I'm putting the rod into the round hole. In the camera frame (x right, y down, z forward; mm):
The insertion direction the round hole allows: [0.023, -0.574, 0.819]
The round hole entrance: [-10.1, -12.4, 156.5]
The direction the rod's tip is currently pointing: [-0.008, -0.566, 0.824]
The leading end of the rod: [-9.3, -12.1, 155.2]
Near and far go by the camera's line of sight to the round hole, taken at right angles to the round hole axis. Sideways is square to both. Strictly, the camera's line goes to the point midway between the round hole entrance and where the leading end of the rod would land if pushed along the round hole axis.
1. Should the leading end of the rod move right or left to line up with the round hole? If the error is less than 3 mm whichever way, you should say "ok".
ok

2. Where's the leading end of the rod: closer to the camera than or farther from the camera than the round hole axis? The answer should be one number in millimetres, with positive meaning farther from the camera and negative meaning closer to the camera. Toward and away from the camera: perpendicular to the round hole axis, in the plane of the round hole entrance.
-0.6

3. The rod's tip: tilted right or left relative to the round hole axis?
left

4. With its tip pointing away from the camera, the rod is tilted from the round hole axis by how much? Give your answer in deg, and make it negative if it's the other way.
+1
